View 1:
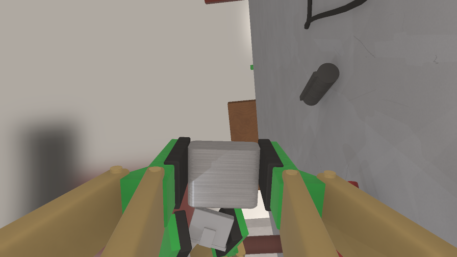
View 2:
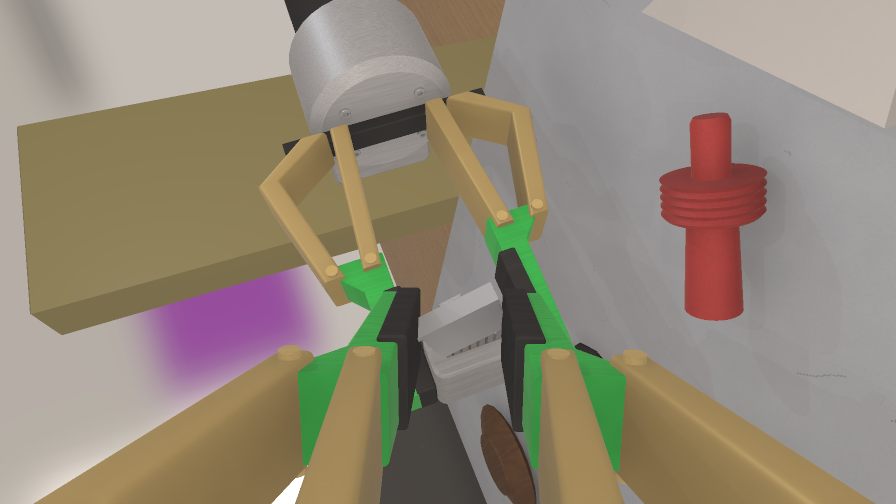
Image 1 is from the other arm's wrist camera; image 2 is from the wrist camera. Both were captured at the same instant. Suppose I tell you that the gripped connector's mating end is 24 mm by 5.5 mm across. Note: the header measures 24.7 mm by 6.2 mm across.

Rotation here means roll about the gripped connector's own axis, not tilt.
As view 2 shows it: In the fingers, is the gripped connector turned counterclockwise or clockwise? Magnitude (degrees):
22 deg counterclockwise

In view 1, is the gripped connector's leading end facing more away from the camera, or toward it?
Toward

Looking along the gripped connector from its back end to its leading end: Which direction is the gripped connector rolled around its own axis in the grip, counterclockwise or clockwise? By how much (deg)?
22 deg counterclockwise

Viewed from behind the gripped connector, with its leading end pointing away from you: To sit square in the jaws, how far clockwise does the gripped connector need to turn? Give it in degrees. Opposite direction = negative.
22
